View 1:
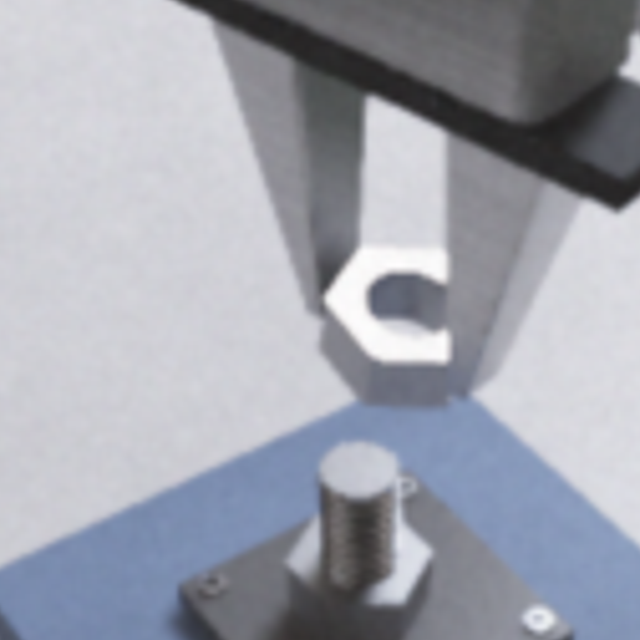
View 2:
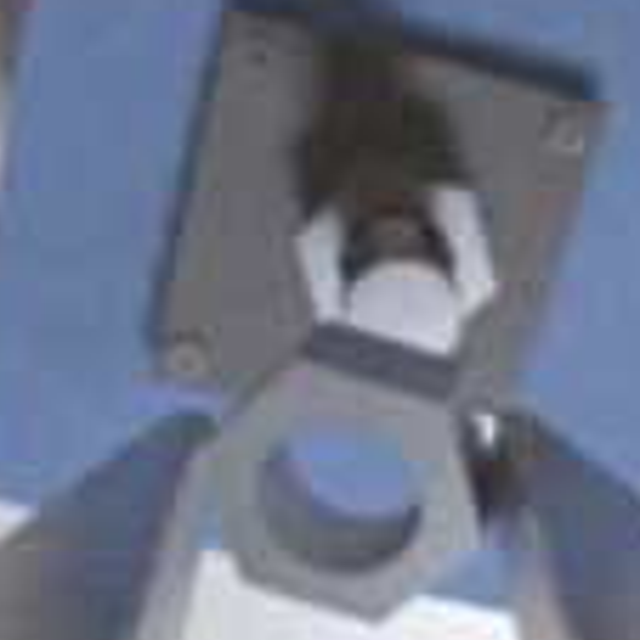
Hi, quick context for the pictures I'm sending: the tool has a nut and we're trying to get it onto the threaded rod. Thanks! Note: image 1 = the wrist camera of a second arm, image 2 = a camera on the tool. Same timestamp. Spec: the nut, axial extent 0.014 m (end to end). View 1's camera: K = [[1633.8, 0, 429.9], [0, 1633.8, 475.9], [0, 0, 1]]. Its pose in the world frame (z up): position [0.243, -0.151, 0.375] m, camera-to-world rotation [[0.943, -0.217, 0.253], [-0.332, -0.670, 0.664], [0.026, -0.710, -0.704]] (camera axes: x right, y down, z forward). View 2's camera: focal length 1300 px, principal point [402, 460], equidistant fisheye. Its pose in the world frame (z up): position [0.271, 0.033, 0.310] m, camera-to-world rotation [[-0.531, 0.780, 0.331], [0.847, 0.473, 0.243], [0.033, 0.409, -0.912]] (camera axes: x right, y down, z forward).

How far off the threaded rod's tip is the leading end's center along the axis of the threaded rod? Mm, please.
28 mm
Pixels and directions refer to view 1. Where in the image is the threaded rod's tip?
[358, 468]
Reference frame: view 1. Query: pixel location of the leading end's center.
[398, 354]
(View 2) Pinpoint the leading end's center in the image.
[365, 445]
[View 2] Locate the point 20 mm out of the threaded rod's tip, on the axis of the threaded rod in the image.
[408, 372]
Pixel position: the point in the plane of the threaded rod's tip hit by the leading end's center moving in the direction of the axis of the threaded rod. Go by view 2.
[363, 358]
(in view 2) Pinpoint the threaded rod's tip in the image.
[402, 317]
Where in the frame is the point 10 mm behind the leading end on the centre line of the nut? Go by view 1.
[407, 317]
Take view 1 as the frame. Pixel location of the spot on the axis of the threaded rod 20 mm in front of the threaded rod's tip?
[358, 391]
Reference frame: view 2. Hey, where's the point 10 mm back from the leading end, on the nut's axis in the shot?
[345, 484]
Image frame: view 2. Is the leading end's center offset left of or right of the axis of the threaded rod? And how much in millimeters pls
5 mm left
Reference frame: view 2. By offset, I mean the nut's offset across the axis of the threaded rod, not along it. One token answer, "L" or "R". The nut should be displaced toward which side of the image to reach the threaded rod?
R
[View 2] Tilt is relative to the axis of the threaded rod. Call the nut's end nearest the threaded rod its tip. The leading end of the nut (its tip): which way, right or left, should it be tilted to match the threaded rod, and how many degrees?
Left, 11.4°
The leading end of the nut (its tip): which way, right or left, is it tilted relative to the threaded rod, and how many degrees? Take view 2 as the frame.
Right, 11.4°
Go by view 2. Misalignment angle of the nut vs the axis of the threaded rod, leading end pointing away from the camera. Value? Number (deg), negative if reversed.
1.1
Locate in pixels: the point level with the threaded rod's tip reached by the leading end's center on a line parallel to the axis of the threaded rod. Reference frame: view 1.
[396, 465]
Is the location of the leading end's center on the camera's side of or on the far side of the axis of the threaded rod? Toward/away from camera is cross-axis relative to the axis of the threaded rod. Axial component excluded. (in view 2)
far side
